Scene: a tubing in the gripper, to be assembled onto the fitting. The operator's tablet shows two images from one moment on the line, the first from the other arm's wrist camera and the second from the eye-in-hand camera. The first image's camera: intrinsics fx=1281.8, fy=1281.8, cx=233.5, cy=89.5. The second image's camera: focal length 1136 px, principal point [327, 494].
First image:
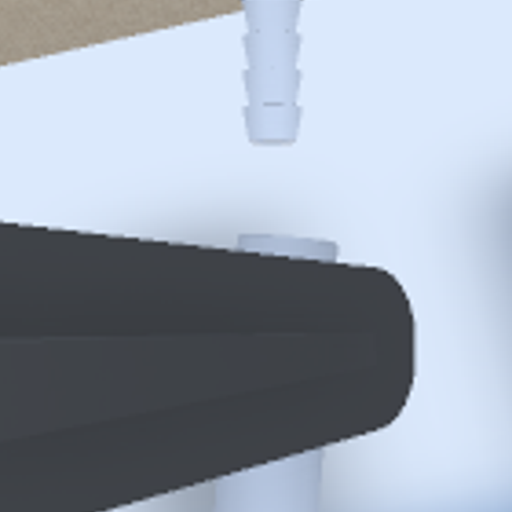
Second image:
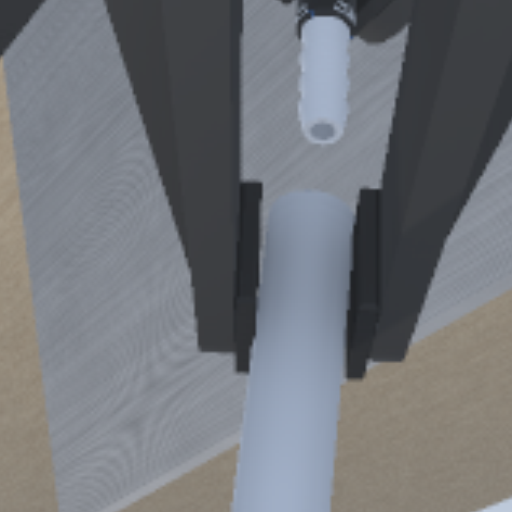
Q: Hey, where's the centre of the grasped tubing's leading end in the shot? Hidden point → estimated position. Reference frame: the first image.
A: [287, 238]

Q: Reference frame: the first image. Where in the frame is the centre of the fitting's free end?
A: [272, 142]

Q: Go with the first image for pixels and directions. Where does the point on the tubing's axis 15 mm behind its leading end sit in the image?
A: [275, 394]

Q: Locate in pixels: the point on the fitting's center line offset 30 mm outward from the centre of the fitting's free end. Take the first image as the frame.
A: [273, 463]

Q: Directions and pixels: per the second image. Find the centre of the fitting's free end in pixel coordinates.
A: [322, 131]

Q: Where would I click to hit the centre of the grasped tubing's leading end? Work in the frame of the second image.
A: [312, 216]

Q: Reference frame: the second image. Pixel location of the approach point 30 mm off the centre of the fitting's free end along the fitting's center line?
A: [316, 367]

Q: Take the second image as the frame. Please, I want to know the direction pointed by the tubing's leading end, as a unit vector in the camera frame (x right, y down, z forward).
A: [0.08, -0.91, 0.42]

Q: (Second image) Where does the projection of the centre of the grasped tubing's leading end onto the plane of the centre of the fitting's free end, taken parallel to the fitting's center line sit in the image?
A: [314, 150]

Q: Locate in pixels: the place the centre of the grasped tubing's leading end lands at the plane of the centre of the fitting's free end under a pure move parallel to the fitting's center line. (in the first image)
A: [287, 146]

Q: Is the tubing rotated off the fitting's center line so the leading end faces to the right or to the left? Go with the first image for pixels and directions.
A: Right

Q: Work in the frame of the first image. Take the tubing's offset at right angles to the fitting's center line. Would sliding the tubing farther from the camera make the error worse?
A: Yes

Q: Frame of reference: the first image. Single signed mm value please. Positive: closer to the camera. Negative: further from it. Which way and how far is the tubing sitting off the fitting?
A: -3.3

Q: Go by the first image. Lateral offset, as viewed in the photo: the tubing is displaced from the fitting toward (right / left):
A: Right

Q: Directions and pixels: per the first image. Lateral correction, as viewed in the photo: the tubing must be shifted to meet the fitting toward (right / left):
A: Left
